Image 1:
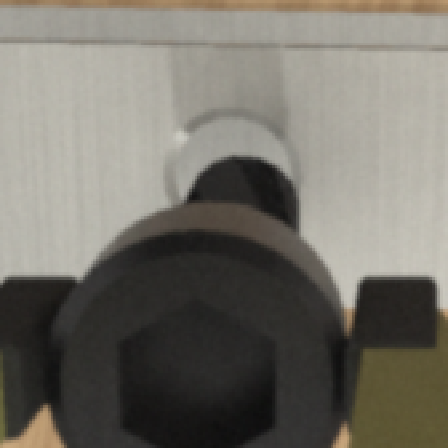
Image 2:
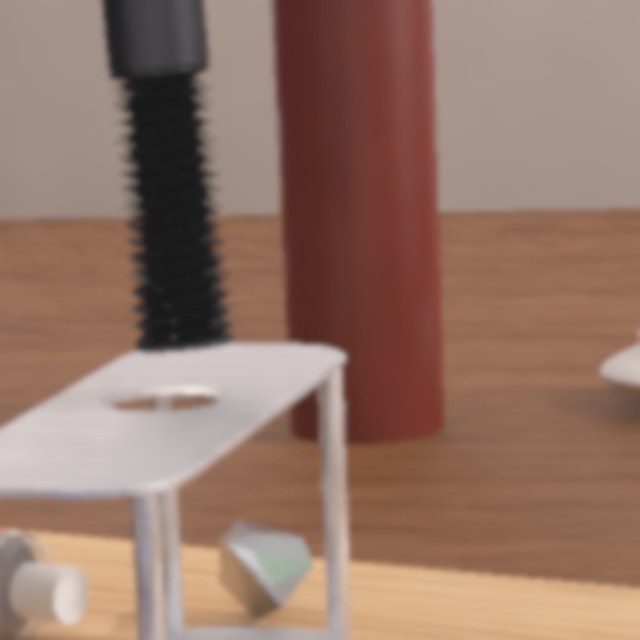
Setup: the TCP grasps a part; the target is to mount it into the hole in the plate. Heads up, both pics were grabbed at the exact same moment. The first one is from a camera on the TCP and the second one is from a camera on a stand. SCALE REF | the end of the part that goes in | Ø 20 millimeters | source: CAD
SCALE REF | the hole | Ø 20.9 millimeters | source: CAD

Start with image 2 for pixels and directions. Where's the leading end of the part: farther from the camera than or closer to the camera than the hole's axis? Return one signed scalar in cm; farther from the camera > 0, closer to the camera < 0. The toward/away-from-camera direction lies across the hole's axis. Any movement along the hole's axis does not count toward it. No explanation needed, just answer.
0.1
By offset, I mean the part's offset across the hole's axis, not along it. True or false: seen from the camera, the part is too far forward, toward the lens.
False
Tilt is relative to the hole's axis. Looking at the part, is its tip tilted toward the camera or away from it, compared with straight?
toward
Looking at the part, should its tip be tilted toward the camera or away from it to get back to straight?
away
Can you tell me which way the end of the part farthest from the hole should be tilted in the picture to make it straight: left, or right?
Right
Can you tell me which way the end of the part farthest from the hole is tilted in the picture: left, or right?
Left
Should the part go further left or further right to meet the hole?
left
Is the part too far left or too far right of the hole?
right
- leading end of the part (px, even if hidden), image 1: (243, 210)
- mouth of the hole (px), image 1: (232, 176)
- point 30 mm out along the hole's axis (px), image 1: (212, 215)
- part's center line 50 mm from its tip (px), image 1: (228, 268)
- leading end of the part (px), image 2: (185, 346)
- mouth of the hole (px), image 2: (164, 399)
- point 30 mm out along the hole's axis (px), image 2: (156, 243)
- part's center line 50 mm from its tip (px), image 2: (160, 82)
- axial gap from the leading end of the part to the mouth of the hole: 1.0 cm
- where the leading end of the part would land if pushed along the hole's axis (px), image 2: (187, 396)
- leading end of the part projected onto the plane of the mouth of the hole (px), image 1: (248, 198)
